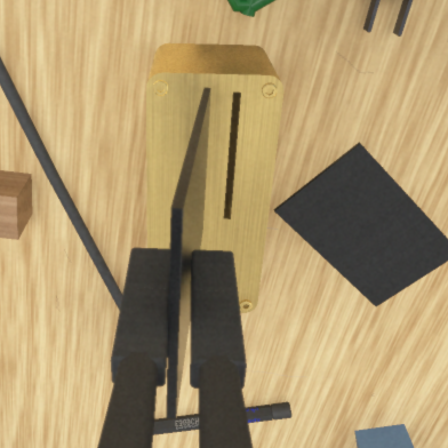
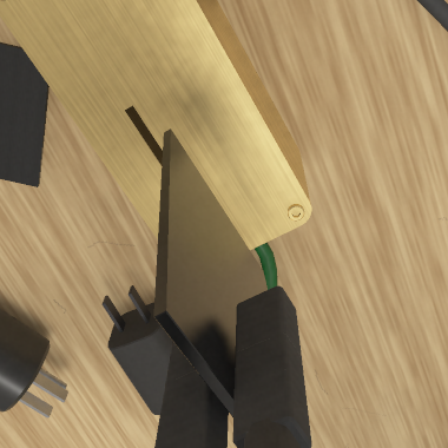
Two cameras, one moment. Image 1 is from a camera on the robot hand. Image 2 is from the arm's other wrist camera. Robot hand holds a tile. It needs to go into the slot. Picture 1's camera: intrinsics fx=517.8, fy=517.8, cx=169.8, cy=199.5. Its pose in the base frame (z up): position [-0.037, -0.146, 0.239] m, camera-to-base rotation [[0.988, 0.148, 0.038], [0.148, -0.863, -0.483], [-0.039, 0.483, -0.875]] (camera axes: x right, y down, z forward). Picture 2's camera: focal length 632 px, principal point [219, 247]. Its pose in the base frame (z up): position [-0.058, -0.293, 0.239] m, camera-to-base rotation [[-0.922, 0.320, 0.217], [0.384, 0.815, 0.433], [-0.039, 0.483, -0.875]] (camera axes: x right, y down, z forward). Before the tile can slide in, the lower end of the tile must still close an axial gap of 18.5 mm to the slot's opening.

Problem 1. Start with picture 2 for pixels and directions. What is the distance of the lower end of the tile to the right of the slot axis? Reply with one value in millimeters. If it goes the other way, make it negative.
14
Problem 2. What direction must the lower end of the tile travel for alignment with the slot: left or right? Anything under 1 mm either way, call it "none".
Left
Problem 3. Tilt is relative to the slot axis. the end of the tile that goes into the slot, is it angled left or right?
left
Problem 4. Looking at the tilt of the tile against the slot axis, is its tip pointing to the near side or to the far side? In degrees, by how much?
Far side, 1.4°
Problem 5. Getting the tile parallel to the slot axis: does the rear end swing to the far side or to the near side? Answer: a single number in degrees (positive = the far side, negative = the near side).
1.4
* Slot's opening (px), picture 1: [231, 159]
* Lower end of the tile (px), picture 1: [203, 162]
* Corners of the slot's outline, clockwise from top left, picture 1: [233, 92], [241, 92], [230, 219], [223, 219]
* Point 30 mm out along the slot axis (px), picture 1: [237, 195]
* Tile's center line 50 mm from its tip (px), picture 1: [191, 230]
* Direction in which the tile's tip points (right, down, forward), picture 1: [0.13, -0.44, 0.89]
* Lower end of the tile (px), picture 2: [216, 205]
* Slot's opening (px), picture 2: [176, 180]
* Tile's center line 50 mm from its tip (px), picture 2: [228, 297]
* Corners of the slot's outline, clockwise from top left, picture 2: [124, 110], [132, 105], [223, 243], [215, 247]
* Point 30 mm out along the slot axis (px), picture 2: [166, 222]
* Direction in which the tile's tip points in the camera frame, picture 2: [-0.06, -0.48, 0.88]
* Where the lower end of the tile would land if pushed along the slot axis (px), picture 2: [219, 181]
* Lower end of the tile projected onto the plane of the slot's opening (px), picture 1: [202, 142]
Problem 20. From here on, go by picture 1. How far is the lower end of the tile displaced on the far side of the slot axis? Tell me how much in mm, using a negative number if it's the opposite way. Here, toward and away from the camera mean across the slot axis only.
-9
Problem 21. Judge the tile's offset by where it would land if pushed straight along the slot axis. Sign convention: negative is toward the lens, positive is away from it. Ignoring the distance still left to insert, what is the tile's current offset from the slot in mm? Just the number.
-9
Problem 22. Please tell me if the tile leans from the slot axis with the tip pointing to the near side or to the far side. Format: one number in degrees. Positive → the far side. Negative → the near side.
3.3
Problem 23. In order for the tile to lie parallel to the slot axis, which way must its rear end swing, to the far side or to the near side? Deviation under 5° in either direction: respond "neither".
neither
